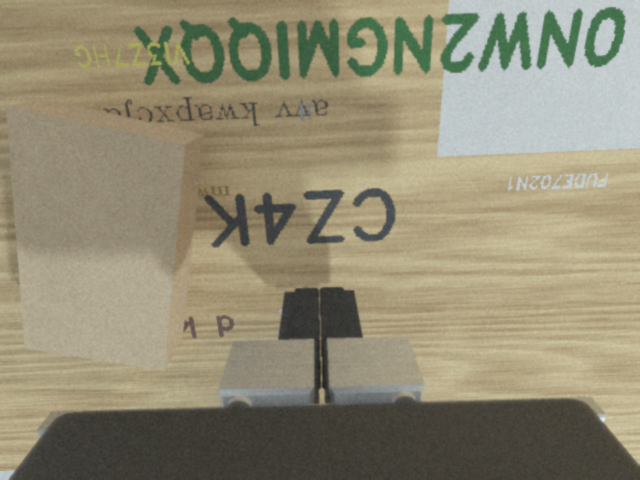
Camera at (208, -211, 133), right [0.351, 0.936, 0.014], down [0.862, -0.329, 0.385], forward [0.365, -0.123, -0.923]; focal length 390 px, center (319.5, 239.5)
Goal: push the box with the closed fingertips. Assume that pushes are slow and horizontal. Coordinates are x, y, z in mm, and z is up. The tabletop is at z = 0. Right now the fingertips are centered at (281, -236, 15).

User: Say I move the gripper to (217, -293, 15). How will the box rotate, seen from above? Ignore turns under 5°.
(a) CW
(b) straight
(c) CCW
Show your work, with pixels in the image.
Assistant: The push goes from (319, 311) to (78, 205).
In the image, it goes mostly left.
The center of mass is at (112, 243). Projected to the push's height, it's at (106, 248).
The push's line passes above the center of mass.
Pushing left, above the center of mass, turns it counterclockwise.
Answer: c

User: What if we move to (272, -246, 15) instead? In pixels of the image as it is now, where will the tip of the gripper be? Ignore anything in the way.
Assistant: (283, 298)

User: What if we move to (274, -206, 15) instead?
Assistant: (395, 267)

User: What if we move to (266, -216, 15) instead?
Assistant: (360, 256)
